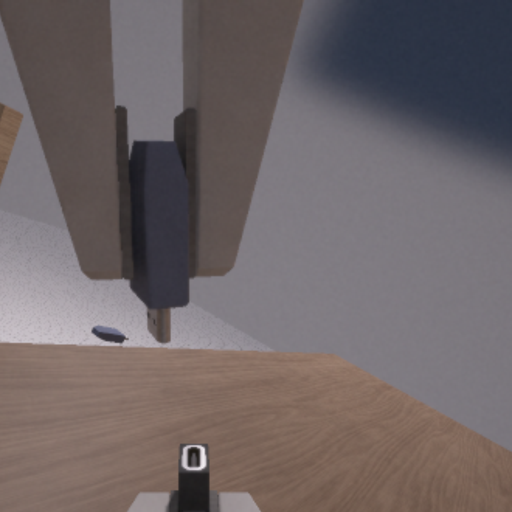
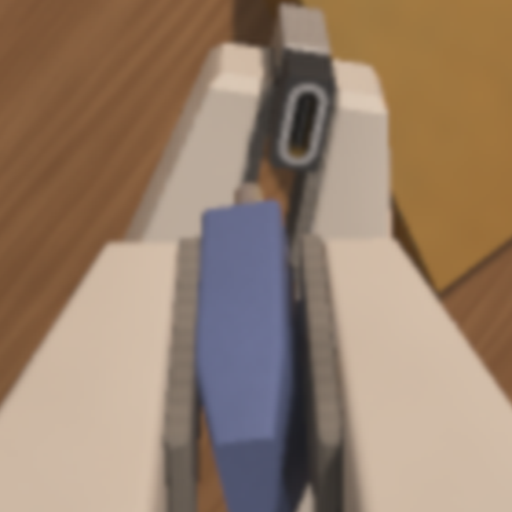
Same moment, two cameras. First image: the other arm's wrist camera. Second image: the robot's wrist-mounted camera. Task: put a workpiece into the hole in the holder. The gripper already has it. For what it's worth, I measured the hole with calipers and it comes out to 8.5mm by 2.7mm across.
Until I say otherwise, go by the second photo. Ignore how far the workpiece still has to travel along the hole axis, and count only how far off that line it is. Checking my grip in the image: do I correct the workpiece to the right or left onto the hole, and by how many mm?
Right, 5.8 mm
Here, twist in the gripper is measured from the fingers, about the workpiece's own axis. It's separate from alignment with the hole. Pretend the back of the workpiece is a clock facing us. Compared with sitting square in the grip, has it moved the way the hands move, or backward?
It has moved backward, 9°.
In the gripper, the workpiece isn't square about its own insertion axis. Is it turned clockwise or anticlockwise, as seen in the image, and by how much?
anticlockwise, 9°
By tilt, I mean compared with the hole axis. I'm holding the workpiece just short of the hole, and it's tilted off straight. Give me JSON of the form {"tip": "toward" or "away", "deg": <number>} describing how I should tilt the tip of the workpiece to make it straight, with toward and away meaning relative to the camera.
{"tip": "away", "deg": 6}
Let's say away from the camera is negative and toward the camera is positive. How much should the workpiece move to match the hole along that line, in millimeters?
-2.3 mm
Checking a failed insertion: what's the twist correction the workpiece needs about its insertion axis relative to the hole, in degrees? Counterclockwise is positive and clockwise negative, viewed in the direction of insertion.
-20°
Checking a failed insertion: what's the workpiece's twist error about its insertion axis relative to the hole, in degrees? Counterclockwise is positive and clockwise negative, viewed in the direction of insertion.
20°
